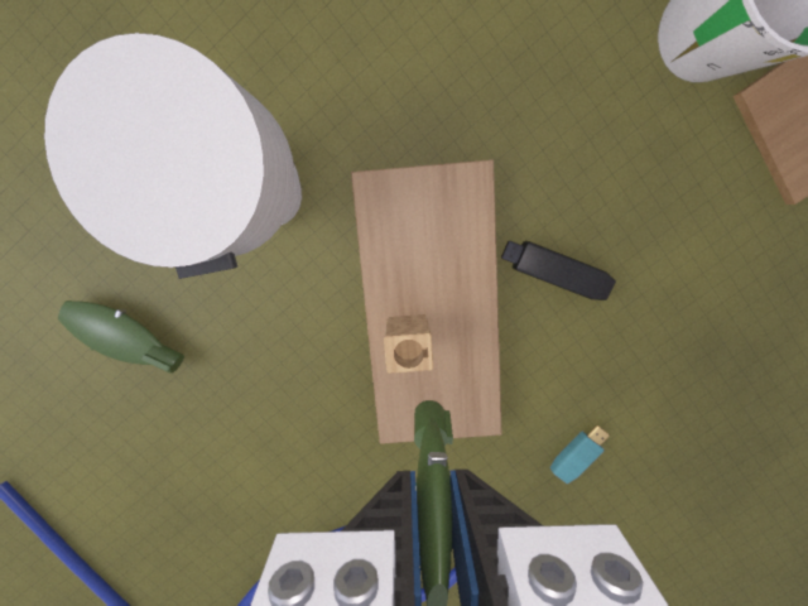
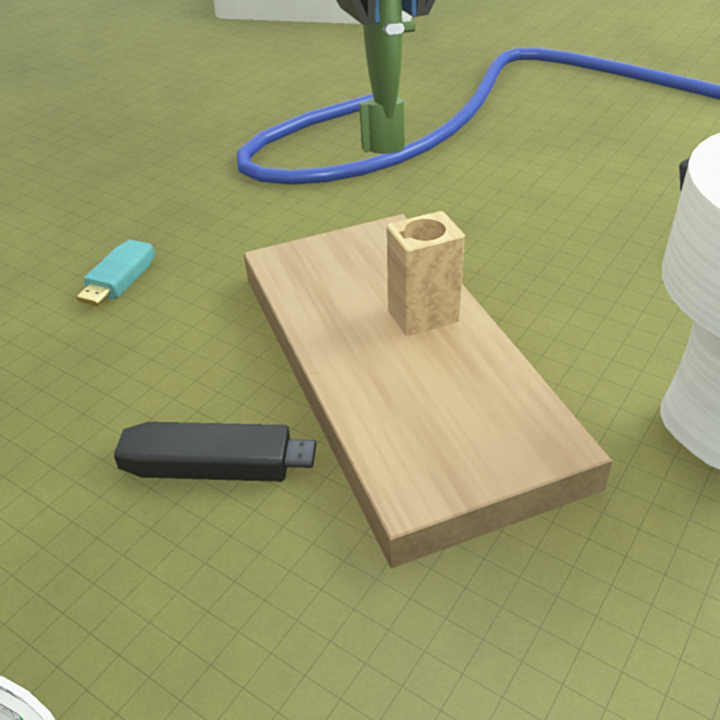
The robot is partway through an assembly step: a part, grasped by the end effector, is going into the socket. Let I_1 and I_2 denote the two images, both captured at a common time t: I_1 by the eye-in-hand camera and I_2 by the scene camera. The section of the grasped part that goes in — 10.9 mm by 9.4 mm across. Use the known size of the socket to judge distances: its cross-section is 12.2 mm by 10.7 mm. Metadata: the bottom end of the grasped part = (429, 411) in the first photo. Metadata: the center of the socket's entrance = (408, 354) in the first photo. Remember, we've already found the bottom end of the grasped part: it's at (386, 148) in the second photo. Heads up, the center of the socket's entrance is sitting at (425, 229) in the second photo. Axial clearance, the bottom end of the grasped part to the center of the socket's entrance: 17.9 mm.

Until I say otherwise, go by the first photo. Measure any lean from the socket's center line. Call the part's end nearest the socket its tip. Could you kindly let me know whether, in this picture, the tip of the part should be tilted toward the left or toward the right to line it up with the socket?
The tip should be tilted toward the left.
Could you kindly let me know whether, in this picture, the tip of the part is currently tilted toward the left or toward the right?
The tip is tilted toward the right.
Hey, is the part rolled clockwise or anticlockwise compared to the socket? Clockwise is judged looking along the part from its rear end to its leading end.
clockwise
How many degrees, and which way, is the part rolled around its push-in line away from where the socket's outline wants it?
9° clockwise.
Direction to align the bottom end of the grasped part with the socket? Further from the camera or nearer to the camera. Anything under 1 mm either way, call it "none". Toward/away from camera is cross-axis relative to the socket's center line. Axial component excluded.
nearer
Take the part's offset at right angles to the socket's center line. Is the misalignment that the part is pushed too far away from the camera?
Yes
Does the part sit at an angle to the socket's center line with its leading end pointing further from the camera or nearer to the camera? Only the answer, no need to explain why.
nearer
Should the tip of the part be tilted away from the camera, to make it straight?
Yes
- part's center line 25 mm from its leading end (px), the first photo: (432, 478)
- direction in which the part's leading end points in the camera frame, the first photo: [0.04, -0.38, 0.92]
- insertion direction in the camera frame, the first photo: [0.00, -0.21, 0.98]
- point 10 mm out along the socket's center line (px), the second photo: (426, 195)
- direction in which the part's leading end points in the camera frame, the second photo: [0.05, 0.85, 0.52]
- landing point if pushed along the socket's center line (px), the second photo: (387, 210)
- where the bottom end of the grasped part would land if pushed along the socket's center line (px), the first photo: (426, 386)
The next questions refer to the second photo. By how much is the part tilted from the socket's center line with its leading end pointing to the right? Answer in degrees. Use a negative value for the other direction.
1
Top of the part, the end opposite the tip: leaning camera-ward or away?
Away
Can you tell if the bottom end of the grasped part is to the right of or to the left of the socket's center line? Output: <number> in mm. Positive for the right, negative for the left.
-9.9
